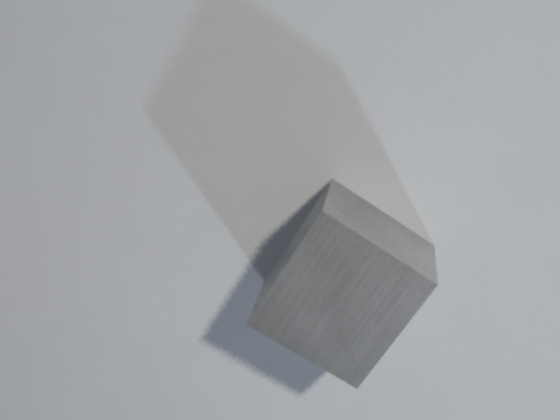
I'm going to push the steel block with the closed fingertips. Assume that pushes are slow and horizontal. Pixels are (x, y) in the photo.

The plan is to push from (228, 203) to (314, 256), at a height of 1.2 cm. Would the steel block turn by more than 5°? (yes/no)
no
